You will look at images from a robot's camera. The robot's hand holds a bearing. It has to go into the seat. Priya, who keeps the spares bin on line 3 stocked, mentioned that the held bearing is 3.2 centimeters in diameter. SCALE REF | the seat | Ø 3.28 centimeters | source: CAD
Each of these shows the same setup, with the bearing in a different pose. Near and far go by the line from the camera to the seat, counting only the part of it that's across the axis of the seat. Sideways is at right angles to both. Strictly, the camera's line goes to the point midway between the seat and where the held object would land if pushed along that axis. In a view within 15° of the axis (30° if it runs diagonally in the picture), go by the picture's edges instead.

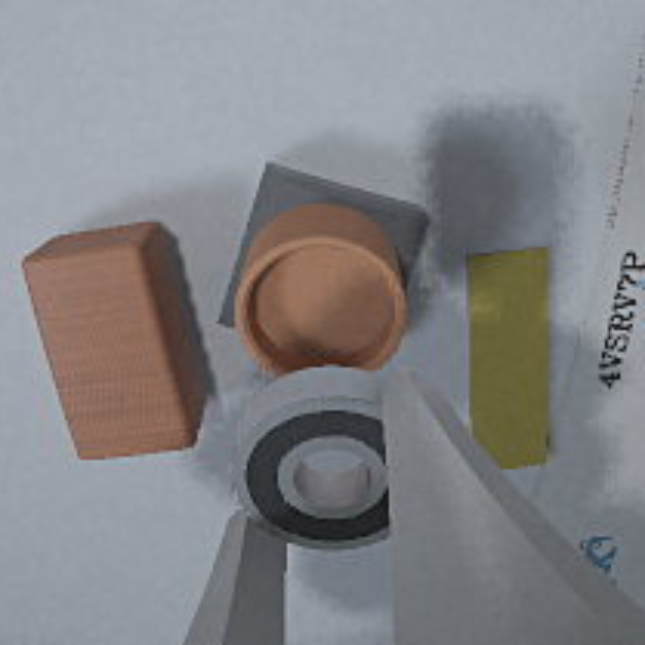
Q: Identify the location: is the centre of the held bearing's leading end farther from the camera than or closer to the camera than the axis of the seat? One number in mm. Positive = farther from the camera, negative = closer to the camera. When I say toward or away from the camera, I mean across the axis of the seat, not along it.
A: 2.0

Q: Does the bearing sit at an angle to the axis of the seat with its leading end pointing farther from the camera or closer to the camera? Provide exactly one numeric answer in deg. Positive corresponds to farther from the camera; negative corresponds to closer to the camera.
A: 0

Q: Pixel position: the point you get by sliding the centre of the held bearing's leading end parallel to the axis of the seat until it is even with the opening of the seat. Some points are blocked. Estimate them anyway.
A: (330, 324)

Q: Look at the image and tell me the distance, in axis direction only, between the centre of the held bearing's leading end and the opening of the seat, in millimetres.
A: 49.4

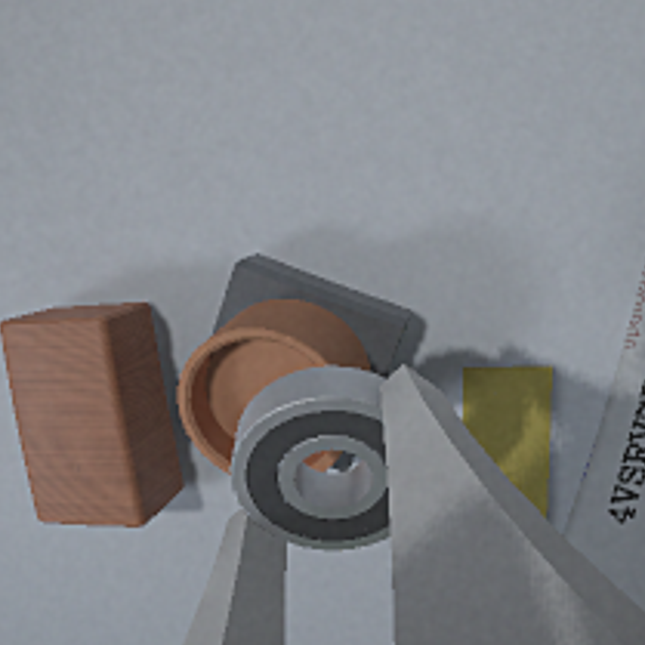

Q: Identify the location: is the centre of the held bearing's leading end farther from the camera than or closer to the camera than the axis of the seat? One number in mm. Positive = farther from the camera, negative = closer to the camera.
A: -19.5

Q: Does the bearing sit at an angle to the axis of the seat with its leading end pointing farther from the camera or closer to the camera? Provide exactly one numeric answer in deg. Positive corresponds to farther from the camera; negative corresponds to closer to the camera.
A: -1

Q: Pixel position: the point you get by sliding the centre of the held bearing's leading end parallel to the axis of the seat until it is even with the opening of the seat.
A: (366, 379)

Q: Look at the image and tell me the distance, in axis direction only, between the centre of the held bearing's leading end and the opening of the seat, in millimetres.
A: 32.4

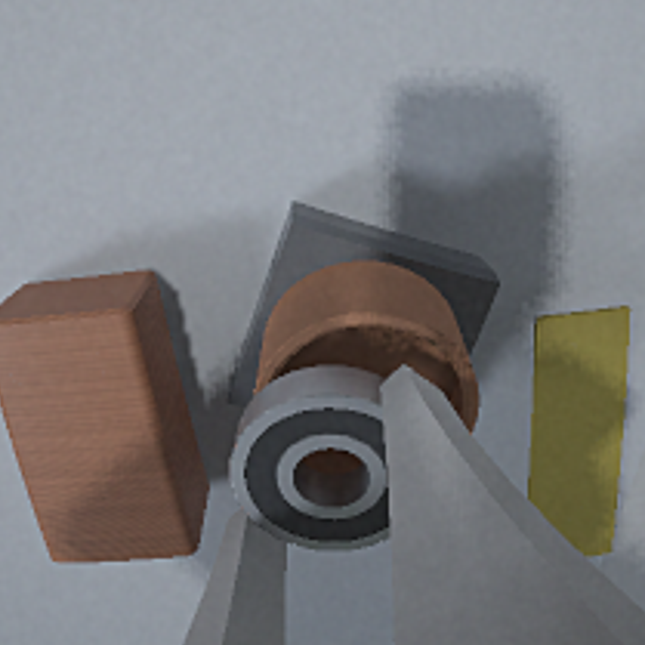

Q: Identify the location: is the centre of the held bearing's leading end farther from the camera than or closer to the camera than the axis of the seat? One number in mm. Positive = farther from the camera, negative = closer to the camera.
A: 4.6

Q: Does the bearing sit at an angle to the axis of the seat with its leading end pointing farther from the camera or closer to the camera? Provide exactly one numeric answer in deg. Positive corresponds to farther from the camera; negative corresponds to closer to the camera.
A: 2

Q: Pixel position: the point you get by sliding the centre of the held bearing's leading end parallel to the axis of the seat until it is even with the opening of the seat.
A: (332, 434)

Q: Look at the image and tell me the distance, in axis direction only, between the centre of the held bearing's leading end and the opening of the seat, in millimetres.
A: 3.8

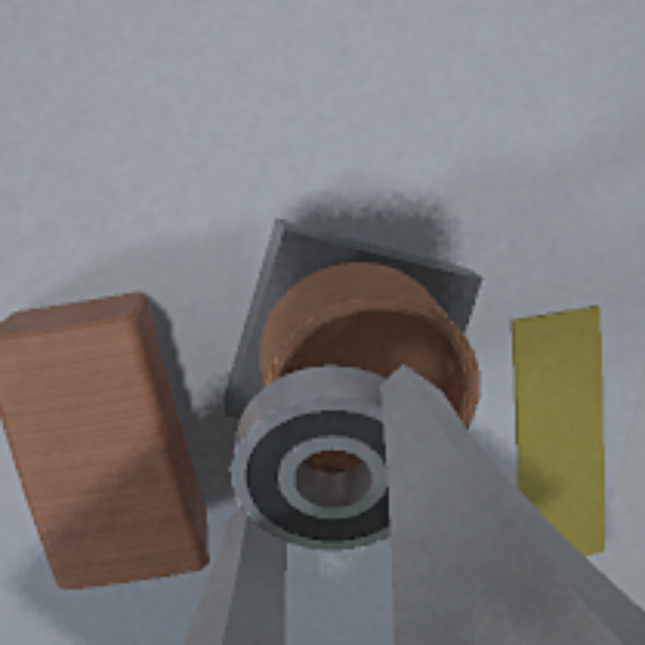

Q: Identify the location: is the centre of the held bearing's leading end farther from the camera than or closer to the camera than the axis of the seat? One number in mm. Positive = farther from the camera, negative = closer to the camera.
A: 2.8

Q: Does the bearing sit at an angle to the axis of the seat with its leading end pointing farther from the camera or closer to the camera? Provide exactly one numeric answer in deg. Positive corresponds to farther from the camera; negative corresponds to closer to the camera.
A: -5

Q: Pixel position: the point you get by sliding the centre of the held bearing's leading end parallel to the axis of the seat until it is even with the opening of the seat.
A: (327, 426)

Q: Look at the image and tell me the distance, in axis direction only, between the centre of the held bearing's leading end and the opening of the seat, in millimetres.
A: 7.8

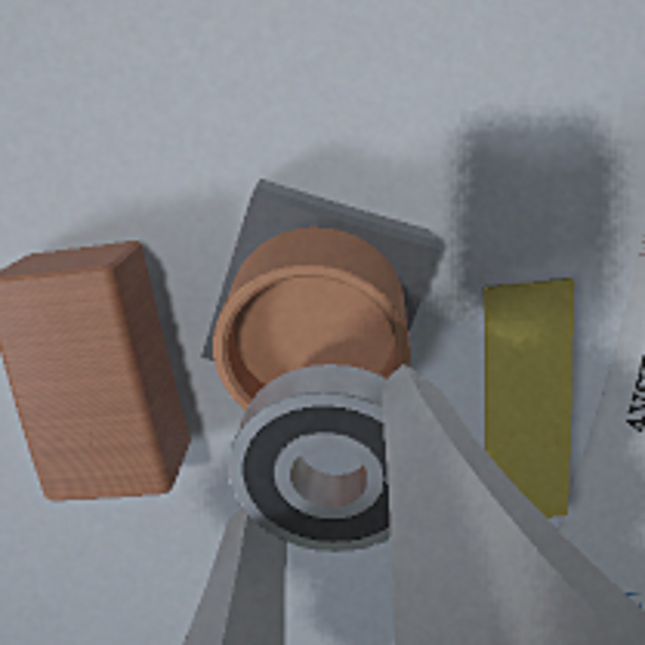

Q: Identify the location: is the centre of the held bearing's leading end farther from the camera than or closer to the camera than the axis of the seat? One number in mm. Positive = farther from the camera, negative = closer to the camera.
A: 4.6

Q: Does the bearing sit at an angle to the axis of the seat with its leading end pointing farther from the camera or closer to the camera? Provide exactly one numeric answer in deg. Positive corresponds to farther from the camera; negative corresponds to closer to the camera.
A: 1

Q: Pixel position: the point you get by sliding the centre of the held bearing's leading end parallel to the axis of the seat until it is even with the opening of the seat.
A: (338, 378)

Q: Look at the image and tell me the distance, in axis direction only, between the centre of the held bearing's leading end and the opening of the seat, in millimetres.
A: 25.5

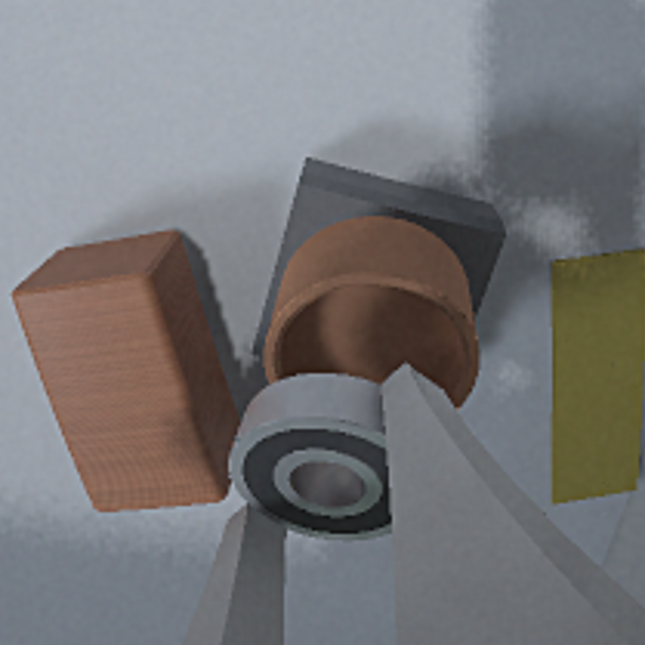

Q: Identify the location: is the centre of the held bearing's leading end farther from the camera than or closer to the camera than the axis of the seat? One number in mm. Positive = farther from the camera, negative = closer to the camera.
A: 7.2

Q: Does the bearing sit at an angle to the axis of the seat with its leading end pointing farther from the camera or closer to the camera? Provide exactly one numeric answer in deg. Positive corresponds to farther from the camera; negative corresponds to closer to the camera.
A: -8

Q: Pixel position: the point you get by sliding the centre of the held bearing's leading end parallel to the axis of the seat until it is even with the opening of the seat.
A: (342, 394)

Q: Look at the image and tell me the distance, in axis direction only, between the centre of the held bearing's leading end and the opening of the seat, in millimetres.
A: 13.9
